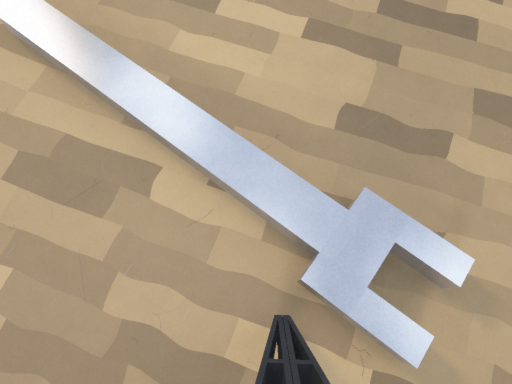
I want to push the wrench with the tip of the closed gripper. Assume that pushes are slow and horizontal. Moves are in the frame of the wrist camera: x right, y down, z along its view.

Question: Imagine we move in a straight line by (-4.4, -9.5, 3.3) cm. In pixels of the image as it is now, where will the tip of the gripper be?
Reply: (183, 96)

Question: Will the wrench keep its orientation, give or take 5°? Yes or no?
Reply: Yes
